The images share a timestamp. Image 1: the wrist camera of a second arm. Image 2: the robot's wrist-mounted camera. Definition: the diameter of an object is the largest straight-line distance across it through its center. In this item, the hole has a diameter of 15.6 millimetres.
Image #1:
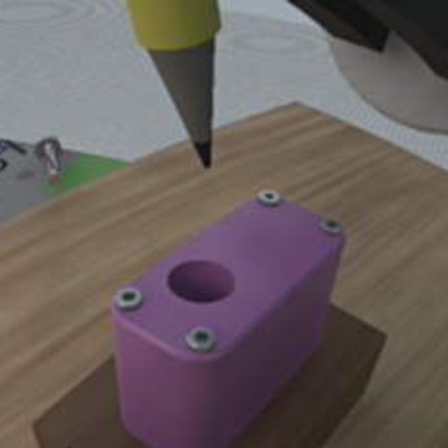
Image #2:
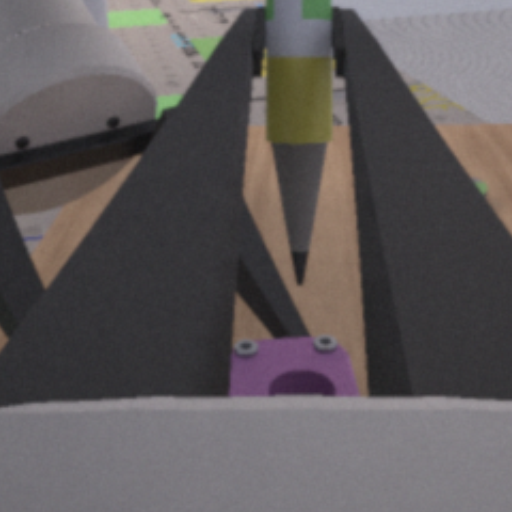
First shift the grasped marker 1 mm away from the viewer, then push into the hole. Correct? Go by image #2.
No. That move goes the wrong way. Tilt the grasped marker's rear end 17° toward the viewer, pivoting on its leading end. Shift the grasped marker 1 mm toward the viewer. Then guide it straight in.
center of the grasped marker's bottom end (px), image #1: (207, 166)
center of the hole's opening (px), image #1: (201, 280)
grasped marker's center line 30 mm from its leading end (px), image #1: (178, 32)
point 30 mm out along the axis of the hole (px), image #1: (208, 164)
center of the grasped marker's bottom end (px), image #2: (299, 284)
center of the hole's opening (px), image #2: (301, 391)
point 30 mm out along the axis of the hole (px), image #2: (301, 286)
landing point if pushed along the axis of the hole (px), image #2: (299, 388)
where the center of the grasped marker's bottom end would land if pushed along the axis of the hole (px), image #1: (200, 283)
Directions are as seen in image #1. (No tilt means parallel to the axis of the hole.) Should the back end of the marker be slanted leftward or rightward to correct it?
It should be slanted rightward.
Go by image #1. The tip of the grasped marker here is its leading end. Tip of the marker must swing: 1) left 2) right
1
